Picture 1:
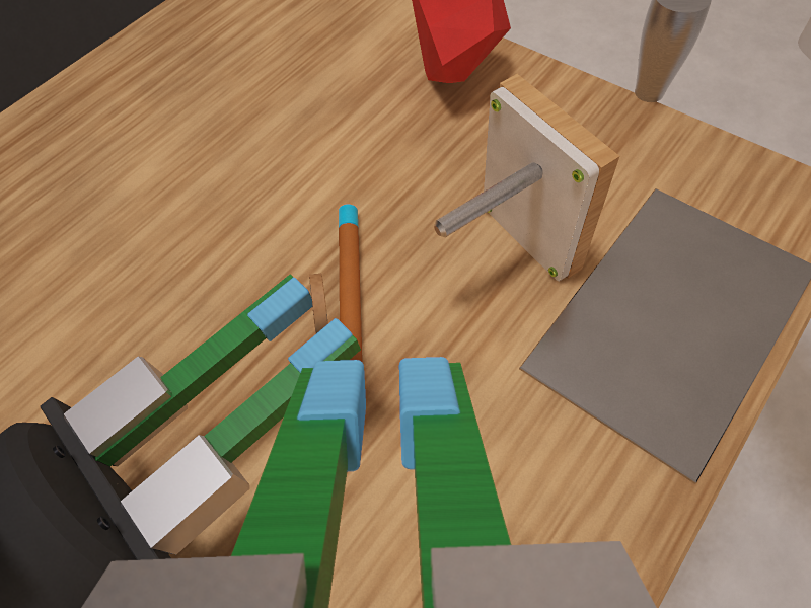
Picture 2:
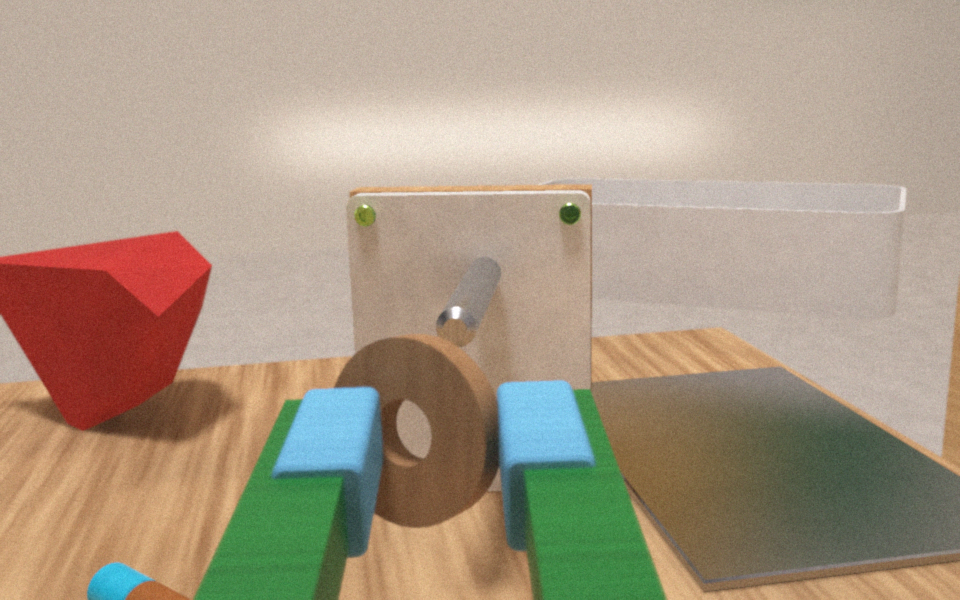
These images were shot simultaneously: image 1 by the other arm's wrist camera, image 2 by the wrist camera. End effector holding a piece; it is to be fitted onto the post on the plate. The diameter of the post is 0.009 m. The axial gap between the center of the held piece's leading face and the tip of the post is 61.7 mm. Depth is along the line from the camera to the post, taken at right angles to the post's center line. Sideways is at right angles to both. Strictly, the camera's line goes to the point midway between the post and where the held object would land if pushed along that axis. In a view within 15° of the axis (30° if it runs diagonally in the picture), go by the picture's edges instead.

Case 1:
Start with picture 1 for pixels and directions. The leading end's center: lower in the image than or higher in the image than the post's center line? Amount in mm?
Lower, 2.3 mm
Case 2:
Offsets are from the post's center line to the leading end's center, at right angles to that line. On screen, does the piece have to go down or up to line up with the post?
Up
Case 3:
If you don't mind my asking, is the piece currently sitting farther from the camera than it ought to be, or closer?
closer
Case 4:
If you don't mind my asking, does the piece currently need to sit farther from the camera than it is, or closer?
farther
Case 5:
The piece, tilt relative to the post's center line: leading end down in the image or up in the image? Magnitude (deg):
Down, 25°
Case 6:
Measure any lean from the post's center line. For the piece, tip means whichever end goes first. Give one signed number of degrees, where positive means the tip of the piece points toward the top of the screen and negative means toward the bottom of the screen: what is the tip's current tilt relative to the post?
-25
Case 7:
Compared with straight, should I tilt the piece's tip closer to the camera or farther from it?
Farther from the camera.
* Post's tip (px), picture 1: (437, 230)
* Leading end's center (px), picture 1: (325, 305)
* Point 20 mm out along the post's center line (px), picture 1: (401, 252)
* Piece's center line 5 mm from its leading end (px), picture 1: (313, 307)
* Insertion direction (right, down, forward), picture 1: [0.82, -0.52, 0.25]
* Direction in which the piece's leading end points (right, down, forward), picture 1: [0.98, -0.11, 0.17]
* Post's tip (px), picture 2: (454, 329)
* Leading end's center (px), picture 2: (423, 426)
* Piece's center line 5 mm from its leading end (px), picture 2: (403, 432)
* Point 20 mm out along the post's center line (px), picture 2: (440, 357)
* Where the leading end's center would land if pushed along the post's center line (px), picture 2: (474, 319)
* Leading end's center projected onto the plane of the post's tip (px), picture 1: (442, 233)
